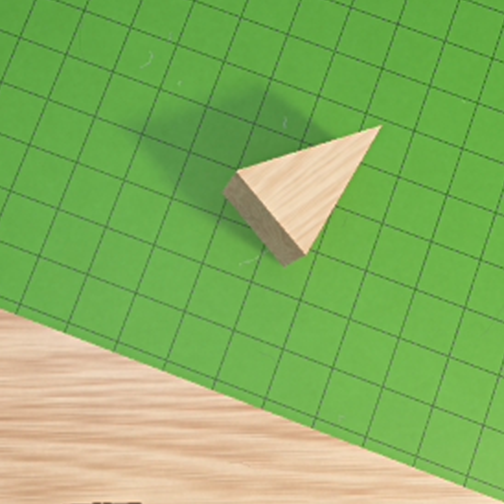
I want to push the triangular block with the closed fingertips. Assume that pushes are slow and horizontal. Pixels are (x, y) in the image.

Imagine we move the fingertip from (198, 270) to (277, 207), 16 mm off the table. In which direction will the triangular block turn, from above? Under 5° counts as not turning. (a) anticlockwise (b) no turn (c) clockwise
b
